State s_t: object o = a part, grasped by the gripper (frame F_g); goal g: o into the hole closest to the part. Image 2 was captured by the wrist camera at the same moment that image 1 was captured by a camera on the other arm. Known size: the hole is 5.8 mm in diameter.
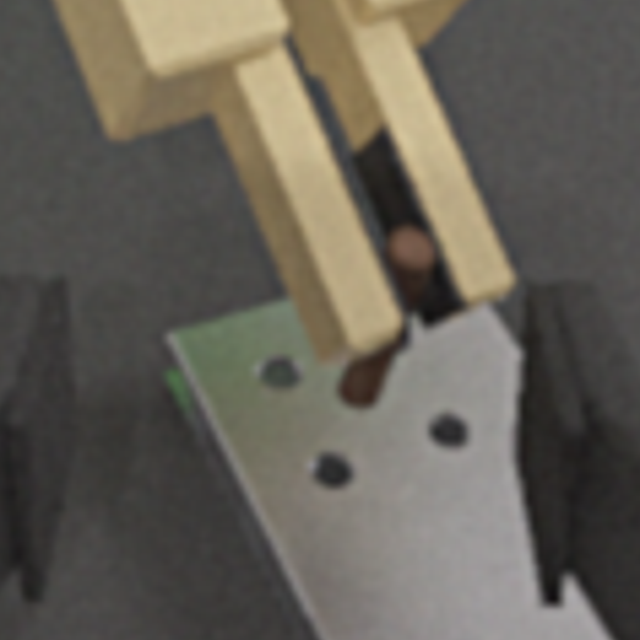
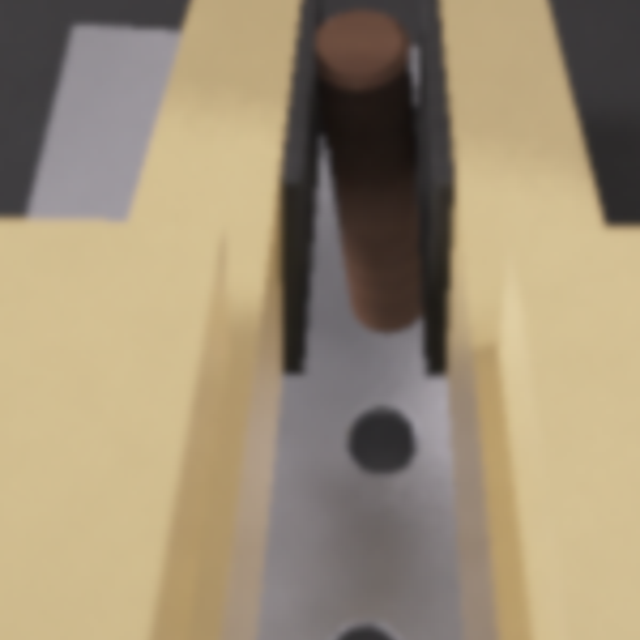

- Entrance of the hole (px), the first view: (333, 469)
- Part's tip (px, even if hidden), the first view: (358, 393)
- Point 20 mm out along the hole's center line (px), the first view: (350, 380)
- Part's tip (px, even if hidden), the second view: (389, 302)
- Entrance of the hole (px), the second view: (382, 438)
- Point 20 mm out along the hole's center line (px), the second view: (383, 340)
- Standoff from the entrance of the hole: 21 mm
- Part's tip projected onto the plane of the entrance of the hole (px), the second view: (387, 407)
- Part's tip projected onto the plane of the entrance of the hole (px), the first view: (340, 485)
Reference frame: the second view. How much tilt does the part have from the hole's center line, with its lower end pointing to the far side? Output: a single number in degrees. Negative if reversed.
-4
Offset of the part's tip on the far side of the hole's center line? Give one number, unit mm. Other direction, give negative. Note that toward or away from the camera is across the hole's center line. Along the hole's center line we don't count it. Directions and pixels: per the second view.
3
